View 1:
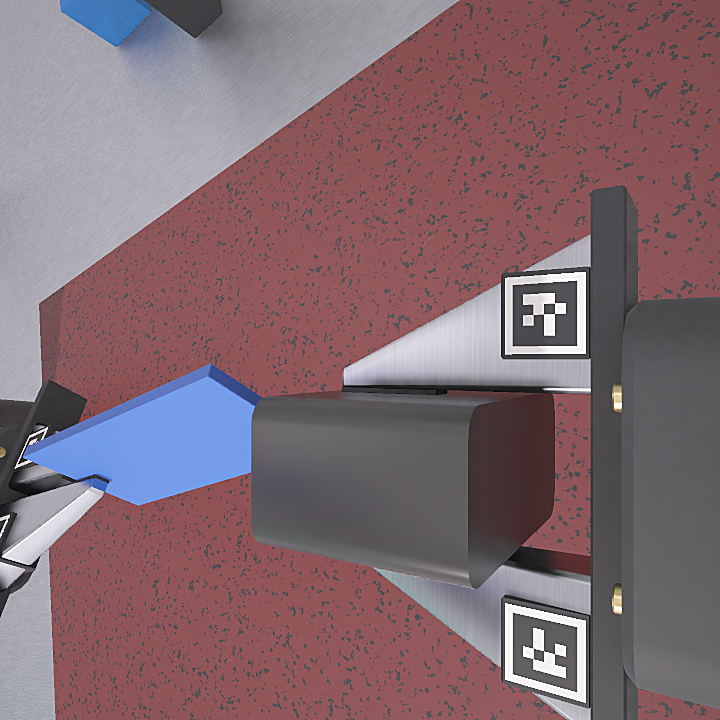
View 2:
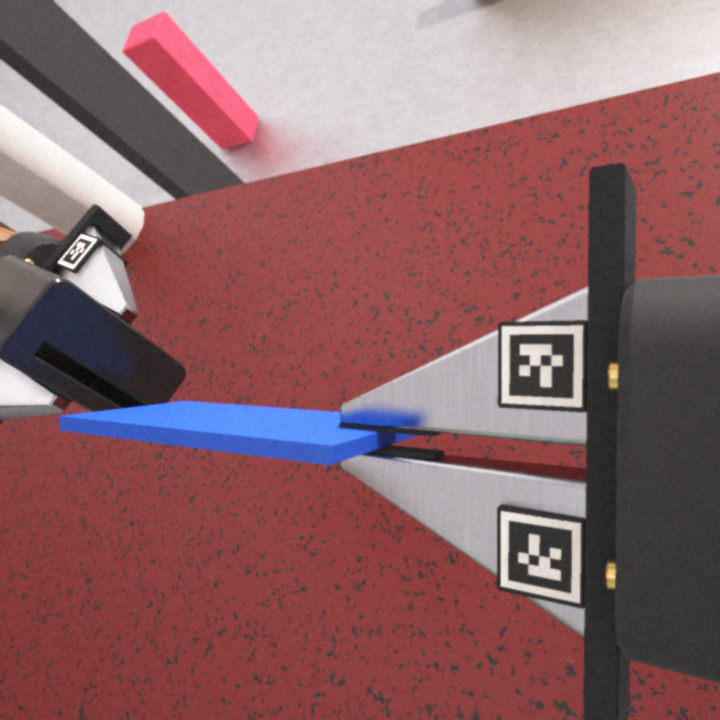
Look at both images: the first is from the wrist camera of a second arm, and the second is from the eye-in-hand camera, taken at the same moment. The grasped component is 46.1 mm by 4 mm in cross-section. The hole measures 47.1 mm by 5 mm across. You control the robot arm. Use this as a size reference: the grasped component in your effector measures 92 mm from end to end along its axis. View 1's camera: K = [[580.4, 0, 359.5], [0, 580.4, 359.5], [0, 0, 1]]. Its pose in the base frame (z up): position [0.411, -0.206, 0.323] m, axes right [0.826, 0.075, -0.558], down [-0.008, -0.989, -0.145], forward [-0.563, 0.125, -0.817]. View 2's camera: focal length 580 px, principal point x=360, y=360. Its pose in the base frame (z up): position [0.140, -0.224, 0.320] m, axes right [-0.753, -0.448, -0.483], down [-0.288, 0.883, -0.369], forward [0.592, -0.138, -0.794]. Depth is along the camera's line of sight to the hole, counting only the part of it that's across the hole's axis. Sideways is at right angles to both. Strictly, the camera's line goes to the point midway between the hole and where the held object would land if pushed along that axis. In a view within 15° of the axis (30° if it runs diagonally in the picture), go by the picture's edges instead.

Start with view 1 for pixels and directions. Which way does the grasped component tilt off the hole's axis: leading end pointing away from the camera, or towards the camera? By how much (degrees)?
towards, 4°
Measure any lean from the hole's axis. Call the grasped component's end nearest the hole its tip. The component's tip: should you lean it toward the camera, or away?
away
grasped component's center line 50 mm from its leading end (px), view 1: x=159, y=451
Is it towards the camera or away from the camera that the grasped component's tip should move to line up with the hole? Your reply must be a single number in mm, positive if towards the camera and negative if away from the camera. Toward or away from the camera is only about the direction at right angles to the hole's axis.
0.7
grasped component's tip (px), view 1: x=272, y=410
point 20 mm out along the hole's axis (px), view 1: x=277, y=419
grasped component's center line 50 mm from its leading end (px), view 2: x=248, y=425
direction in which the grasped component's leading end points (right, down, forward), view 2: [-0.86, -0.02, 0.51]
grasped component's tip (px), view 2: x=128, y=414
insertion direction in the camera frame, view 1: [0.86, 0.00, -0.52]
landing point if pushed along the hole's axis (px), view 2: x=97, y=392
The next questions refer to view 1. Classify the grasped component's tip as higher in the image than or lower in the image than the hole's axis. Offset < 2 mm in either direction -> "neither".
higher
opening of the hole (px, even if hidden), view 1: x=339, y=423
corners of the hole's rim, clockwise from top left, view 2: x=45, y=342, x=152, y=409, x=144, y=421, x=35, y=355
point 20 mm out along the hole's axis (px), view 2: x=126, y=403
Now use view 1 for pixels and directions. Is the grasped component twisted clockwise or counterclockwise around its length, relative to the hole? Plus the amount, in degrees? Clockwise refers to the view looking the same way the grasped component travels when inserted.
counterclockwise, 32°
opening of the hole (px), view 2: x=99, y=385
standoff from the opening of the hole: 22.8 mm
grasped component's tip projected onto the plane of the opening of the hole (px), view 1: x=341, y=414
